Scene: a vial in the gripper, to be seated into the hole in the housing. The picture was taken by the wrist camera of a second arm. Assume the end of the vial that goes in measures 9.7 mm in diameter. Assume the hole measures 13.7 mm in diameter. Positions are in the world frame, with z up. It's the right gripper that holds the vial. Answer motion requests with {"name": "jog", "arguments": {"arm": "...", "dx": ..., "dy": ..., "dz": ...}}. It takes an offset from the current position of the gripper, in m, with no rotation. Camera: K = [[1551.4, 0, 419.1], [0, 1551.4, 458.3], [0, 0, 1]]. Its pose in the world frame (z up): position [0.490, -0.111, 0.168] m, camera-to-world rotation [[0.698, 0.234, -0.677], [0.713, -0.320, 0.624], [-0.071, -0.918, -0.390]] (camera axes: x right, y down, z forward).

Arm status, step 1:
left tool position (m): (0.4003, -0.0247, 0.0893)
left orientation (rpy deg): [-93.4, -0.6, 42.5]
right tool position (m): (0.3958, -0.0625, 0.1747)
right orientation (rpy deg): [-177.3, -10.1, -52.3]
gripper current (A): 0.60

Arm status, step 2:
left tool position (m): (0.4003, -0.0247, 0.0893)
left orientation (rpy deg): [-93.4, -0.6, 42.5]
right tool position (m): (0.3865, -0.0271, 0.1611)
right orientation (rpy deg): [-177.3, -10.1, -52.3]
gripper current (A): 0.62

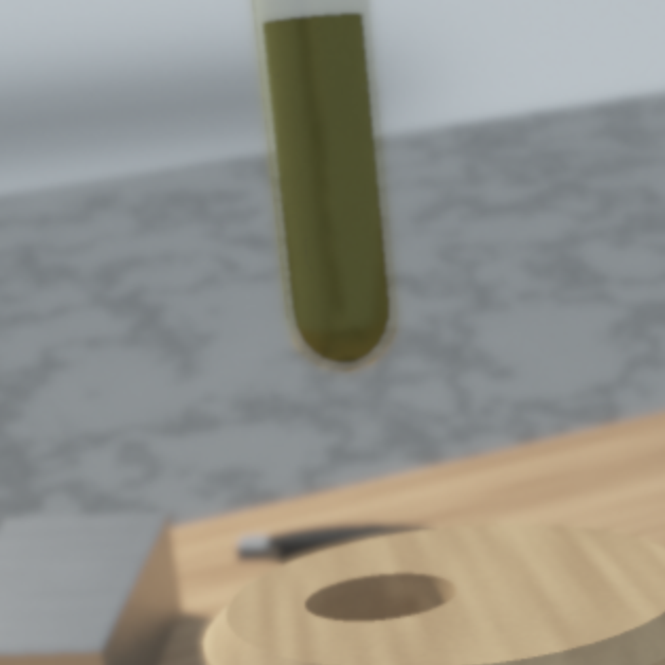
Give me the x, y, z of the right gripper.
(0.3865, -0.0271, 0.1611)
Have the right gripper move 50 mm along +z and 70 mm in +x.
{"name": "jog", "arguments": {"arm": "right", "dx": 0.0700, "dy": 0.0000, "dz": 0.0500}}
